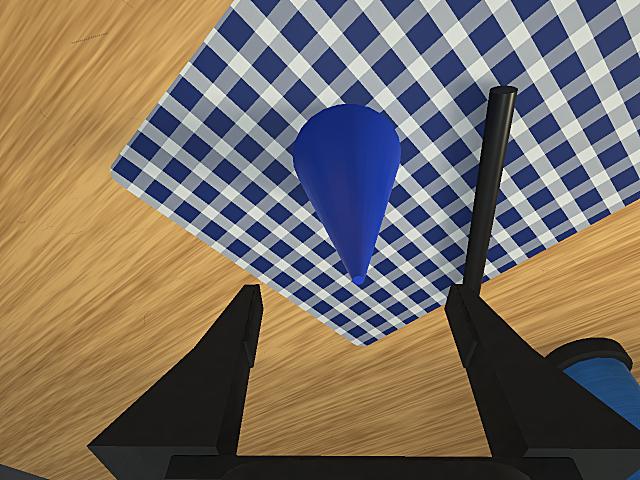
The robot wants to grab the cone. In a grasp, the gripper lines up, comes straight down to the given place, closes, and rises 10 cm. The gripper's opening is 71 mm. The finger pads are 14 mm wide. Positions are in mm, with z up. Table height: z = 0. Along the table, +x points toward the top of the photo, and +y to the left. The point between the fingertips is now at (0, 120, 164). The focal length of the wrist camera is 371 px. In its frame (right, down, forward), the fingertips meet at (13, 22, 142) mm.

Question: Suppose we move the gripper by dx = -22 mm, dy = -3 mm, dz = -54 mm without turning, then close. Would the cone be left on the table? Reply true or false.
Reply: false

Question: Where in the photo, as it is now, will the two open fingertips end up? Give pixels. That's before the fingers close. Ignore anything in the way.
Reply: (285, 251) and (418, 250)

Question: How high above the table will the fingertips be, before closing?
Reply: 110 mm

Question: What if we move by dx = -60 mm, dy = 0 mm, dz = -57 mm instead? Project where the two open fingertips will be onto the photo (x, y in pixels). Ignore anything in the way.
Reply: (284, 295) and (401, 295)

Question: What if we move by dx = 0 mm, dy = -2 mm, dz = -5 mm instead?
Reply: (269, 286) and (450, 285)

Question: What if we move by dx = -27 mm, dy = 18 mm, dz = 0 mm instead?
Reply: (226, 339) and (392, 339)

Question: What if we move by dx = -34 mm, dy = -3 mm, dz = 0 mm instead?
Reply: (276, 349) and (438, 349)
